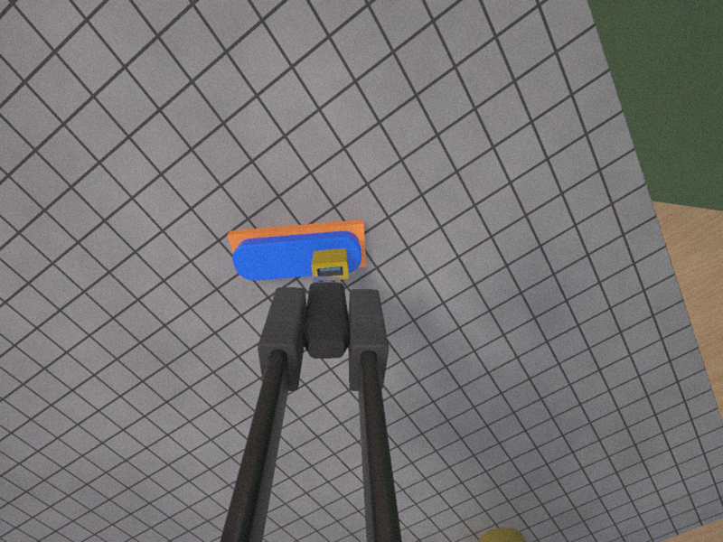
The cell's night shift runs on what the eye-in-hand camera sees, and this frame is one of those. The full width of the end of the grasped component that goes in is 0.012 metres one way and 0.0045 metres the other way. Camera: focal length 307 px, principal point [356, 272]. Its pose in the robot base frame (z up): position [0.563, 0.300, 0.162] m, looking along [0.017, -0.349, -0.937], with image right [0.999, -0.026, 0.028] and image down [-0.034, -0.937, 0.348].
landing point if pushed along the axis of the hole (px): [327, 271]
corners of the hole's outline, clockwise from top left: [316, 268], [342, 266], [343, 275], [317, 277]
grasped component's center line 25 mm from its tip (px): [326, 306]
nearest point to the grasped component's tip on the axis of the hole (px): [329, 281]
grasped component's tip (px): [327, 281]

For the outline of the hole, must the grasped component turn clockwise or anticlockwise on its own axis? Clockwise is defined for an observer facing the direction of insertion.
anticlockwise

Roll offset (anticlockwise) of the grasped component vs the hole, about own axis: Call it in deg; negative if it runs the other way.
-7

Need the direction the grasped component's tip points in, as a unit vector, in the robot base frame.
[-0.06, 0.00, -1.00]

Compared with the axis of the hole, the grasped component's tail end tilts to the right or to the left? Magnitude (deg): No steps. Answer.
1° right
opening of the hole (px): [330, 271]

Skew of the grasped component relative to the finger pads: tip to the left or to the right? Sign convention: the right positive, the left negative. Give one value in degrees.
-2

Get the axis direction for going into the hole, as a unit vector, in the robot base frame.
[-0.01, 0.19, -0.98]

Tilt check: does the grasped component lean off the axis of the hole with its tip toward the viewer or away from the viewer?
away

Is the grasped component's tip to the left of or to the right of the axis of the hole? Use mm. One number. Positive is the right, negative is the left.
-1.2
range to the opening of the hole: 14.5 cm
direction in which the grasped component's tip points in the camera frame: [-0.09, -0.35, 0.93]
